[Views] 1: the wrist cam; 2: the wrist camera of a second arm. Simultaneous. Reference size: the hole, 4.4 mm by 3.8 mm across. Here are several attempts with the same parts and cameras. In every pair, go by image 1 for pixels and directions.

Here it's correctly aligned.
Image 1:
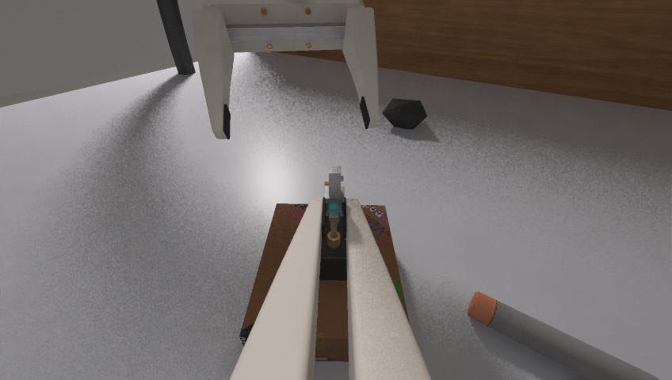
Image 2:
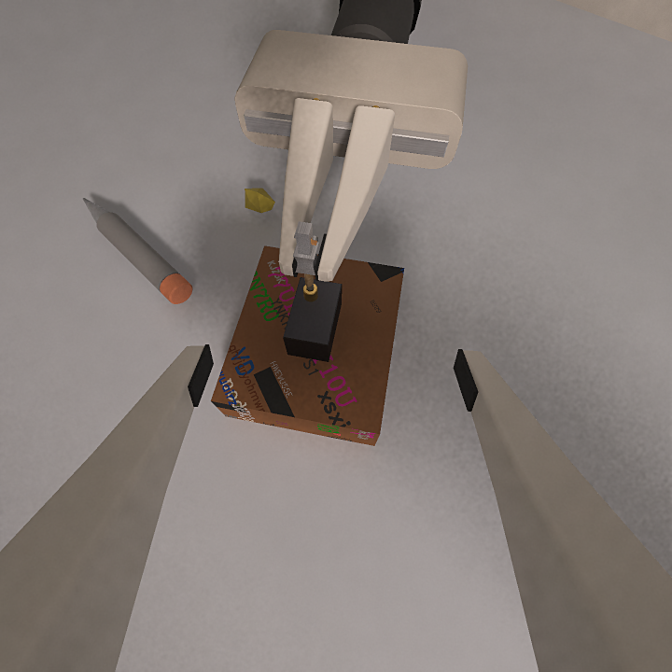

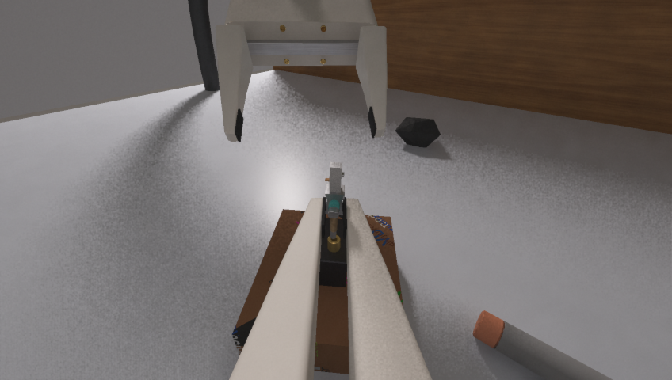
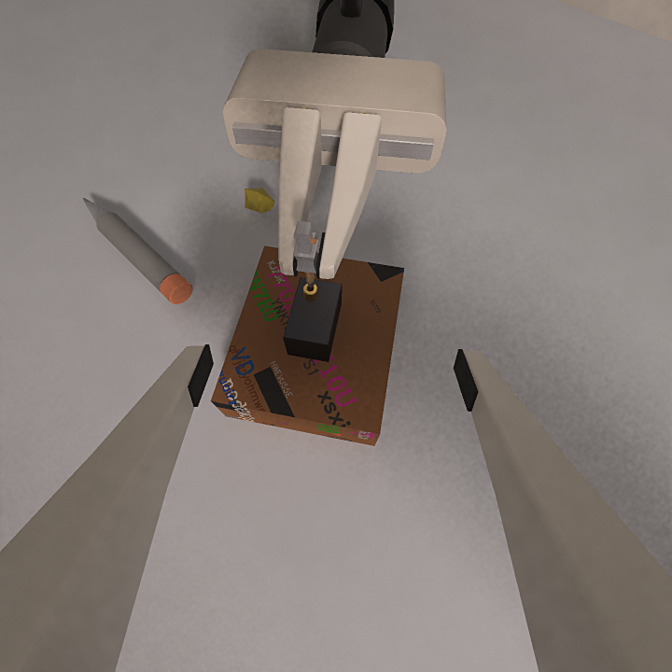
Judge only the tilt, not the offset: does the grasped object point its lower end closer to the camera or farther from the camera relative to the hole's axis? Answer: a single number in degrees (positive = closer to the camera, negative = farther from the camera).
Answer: 3
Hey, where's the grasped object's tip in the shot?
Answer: [333, 237]
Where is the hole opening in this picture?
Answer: [334, 238]
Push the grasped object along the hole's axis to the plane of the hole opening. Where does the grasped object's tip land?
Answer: [333, 239]

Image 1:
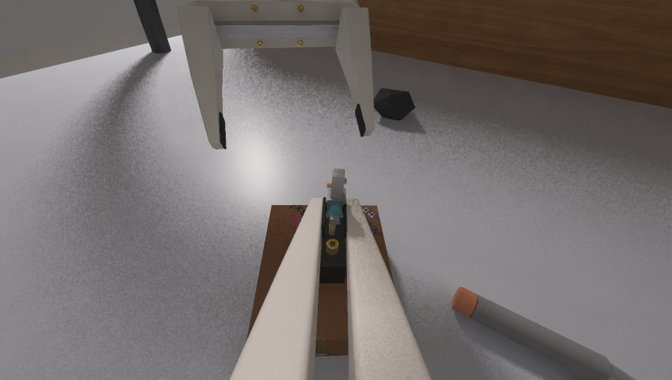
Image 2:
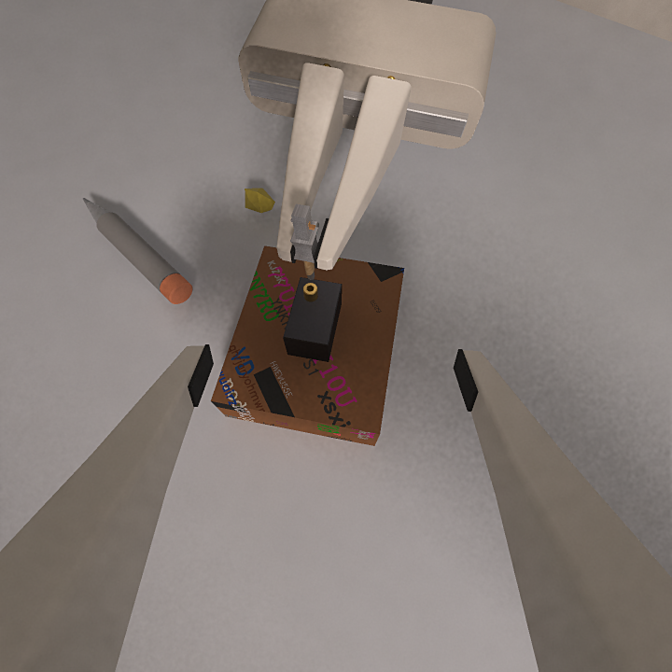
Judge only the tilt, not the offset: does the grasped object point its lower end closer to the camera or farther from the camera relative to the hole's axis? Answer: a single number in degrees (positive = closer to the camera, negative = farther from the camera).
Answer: 1
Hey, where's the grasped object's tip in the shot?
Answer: [331, 233]
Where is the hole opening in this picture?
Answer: [332, 243]
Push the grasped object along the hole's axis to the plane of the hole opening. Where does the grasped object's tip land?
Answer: [330, 243]
